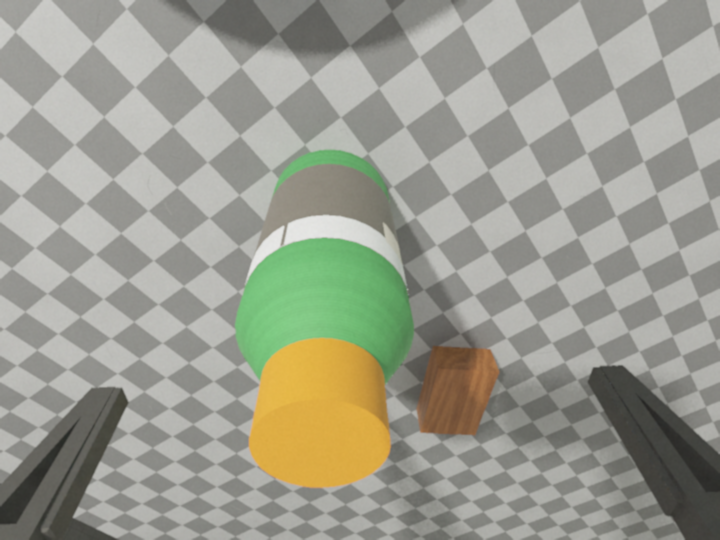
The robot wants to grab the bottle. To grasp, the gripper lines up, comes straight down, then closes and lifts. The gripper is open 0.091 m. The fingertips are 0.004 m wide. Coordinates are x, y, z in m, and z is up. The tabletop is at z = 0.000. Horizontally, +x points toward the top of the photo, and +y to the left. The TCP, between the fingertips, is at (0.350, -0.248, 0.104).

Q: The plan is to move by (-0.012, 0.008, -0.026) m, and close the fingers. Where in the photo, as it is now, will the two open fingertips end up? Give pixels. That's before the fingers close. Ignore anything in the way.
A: (148, 346) and (502, 331)

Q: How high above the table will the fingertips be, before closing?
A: 0.077 m

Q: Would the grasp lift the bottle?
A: Yes.

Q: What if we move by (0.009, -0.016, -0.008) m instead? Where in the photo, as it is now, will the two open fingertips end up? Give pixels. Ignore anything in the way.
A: (209, 329) and (660, 311)

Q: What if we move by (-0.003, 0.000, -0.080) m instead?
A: (219, 218) and (483, 208)

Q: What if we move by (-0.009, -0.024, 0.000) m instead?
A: (257, 420) and (692, 401)
